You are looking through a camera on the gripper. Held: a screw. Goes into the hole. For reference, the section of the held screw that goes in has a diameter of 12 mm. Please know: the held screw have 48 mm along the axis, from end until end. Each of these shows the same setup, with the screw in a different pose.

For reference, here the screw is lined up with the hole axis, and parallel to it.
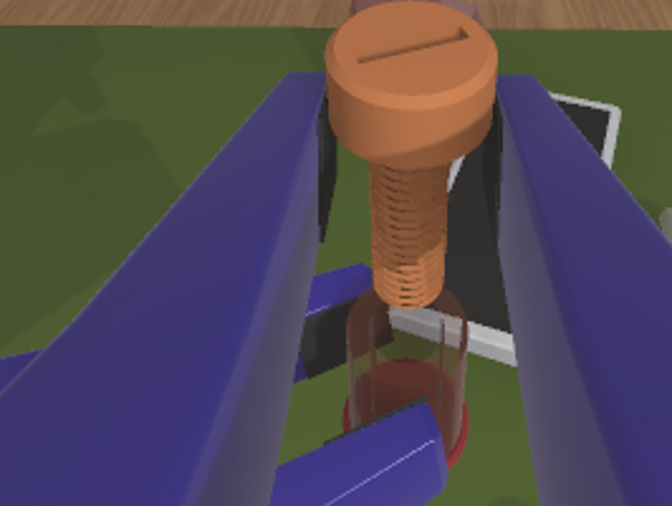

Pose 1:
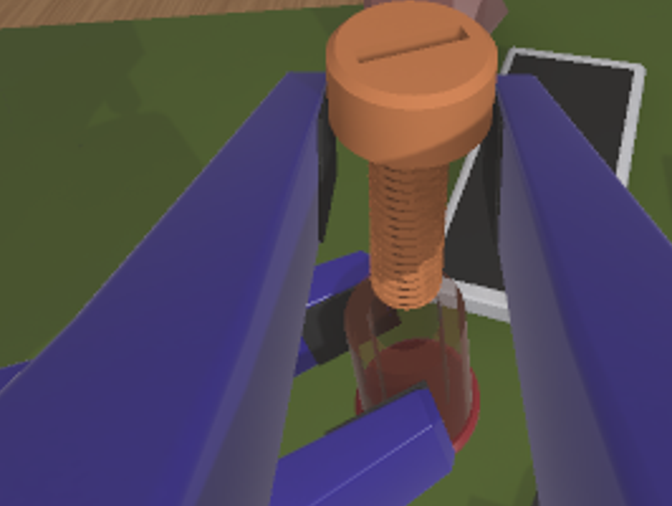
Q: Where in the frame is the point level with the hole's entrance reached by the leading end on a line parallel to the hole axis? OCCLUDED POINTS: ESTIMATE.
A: (411, 319)

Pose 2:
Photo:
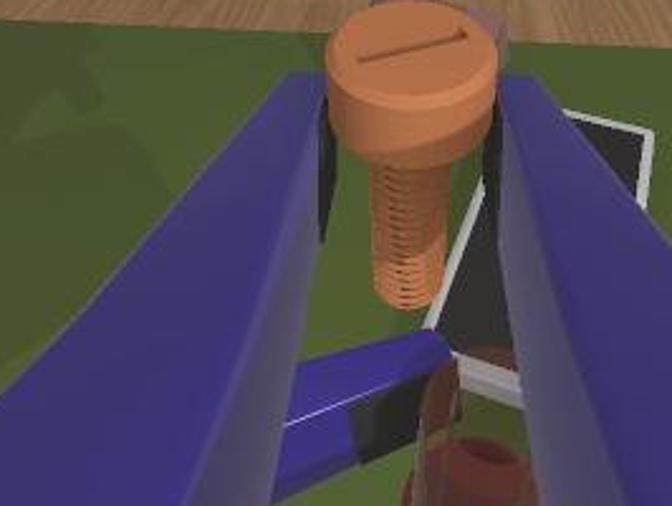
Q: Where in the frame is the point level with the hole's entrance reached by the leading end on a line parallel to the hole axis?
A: (407, 281)

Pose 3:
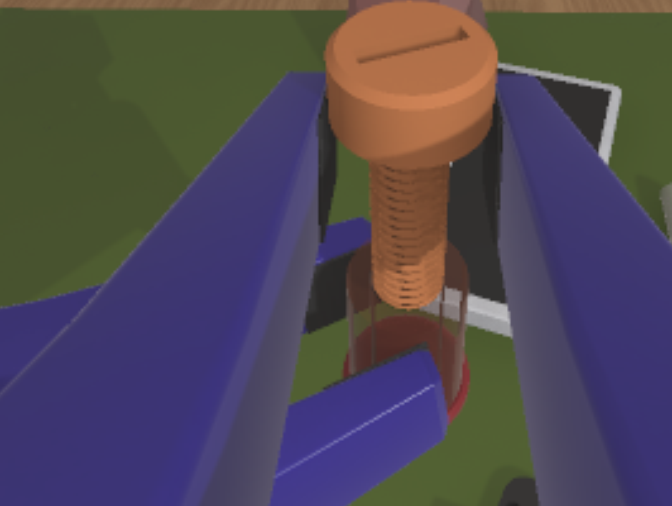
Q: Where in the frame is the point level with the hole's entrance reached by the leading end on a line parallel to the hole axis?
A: (407, 298)

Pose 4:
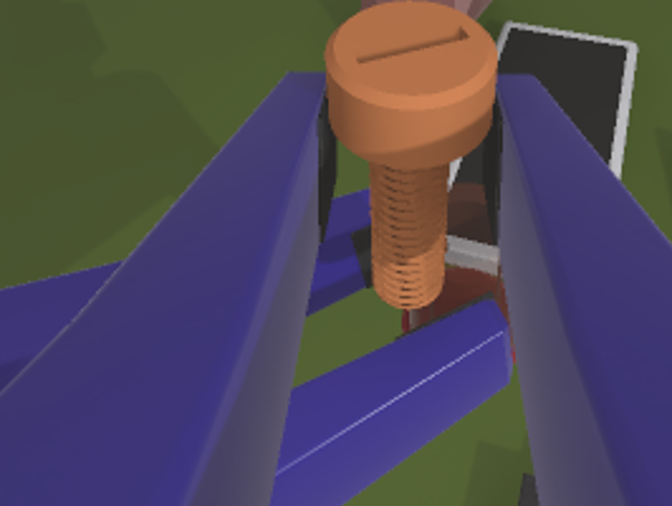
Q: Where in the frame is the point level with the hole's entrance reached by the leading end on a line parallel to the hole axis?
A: (408, 283)
